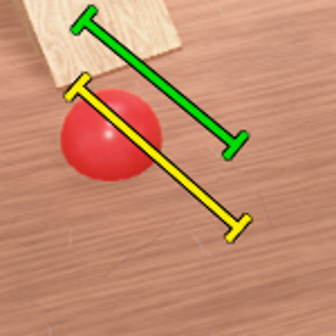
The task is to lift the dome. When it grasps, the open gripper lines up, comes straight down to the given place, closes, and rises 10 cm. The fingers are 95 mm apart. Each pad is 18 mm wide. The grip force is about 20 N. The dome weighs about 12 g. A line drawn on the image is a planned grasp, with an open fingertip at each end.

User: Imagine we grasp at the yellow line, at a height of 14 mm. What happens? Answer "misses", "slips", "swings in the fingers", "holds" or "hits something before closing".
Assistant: slips
